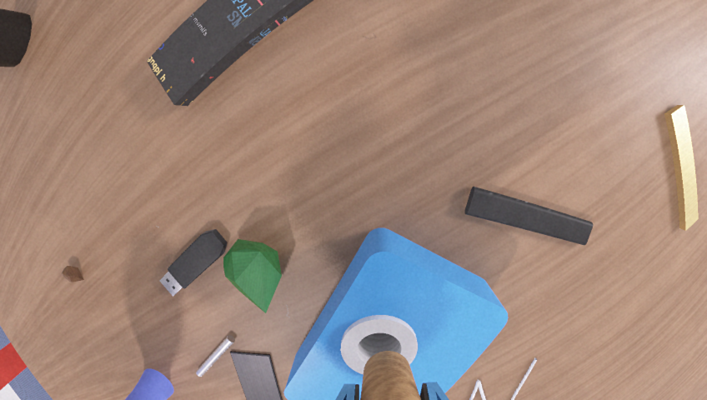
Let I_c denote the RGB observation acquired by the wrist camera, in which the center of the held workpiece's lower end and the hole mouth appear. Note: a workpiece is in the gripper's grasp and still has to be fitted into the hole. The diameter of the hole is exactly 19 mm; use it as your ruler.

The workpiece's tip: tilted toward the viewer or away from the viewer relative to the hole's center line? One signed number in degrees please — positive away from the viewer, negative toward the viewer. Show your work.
If it were straight, the workpiece would be seen about 44° from end-on
It's seen about 20° from end-on
Its tail end leans 44 - 20 = 24° toward the viewer, so its tip points away from the viewer
=> 24
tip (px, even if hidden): (386,370)
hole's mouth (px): (379,350)
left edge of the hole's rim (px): (357,351)
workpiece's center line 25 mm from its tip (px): (389,396)
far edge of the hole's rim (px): (380,366)
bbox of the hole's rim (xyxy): [357, 332, 401, 365]
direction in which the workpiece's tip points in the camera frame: [0.08, 0.16, 0.98]
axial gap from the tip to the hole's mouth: 13.4 mm
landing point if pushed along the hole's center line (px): (385,349)
